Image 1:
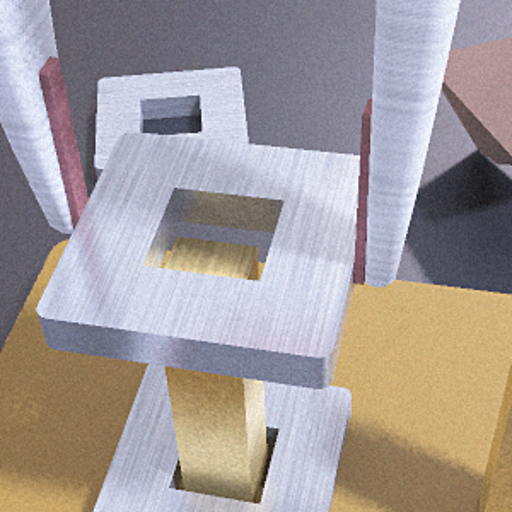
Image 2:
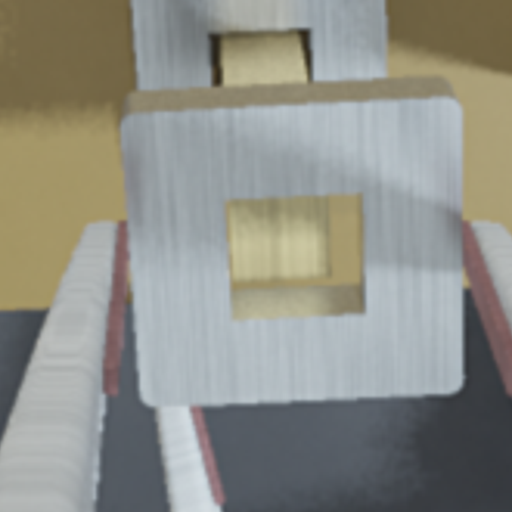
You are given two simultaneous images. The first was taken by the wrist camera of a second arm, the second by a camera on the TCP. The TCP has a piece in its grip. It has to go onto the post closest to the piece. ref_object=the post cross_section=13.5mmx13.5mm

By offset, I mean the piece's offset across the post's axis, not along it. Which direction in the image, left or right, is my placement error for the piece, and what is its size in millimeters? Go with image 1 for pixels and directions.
Right, 1.9 mm
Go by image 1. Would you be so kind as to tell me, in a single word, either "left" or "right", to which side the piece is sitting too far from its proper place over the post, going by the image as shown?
right
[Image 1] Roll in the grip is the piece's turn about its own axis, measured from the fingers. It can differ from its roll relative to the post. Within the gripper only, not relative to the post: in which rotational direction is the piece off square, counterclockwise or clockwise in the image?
Counterclockwise
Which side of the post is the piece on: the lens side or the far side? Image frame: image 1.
the far side
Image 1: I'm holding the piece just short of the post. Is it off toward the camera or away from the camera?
It's off away from the camera.
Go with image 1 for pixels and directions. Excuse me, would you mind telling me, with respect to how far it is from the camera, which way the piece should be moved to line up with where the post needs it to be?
Nearer the camera
